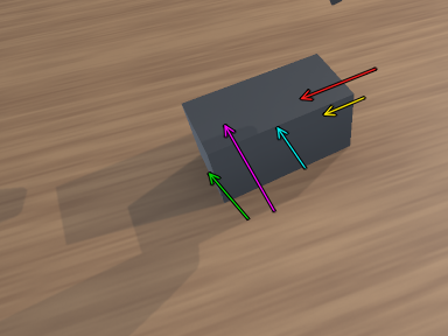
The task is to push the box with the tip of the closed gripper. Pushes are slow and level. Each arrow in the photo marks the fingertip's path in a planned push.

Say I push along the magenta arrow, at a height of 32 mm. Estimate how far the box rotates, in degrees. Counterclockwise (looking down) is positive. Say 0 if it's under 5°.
-35
